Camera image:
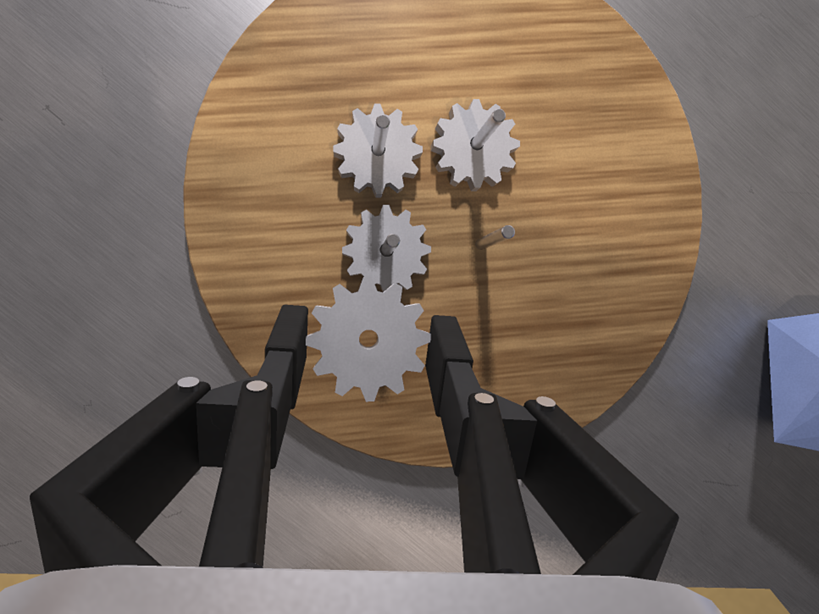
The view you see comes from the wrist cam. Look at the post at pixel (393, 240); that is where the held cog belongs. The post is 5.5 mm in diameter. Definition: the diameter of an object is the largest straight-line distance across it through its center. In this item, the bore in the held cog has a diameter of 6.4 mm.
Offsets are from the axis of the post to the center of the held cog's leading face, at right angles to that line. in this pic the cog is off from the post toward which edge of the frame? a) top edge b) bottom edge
b
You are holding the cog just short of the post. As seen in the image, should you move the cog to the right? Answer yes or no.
Yes
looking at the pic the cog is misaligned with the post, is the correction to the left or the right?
to the right
